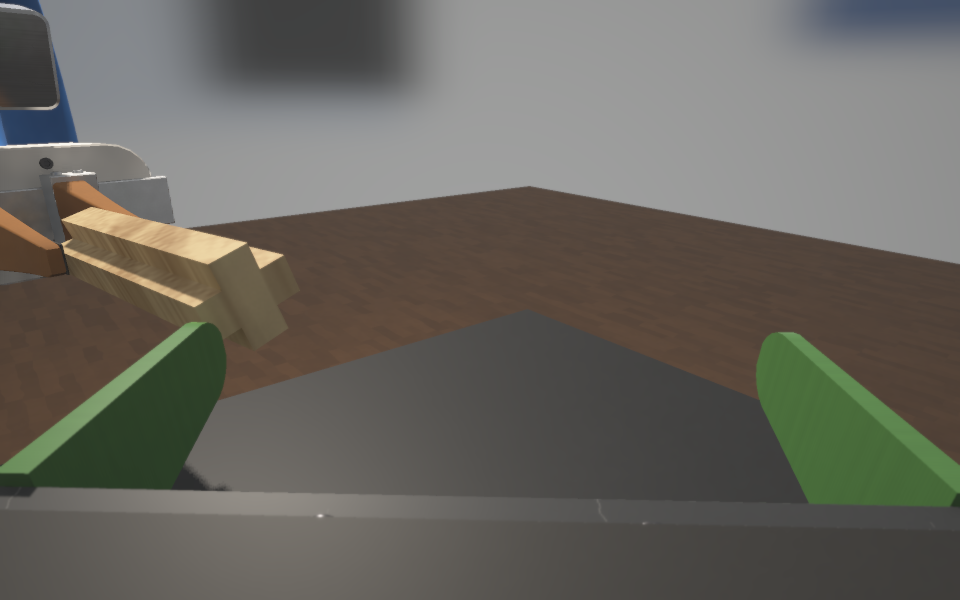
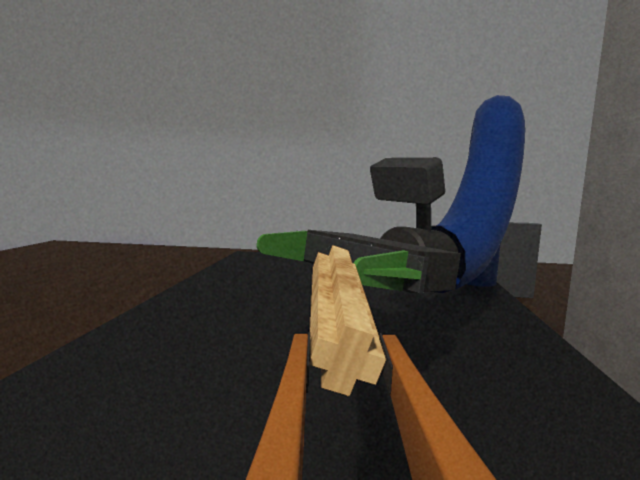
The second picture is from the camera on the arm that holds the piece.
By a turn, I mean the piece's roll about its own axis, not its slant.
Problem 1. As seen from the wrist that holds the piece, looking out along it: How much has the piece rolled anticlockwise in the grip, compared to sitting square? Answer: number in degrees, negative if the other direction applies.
-17.7

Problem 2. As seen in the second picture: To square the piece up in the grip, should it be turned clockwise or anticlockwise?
Anticlockwise
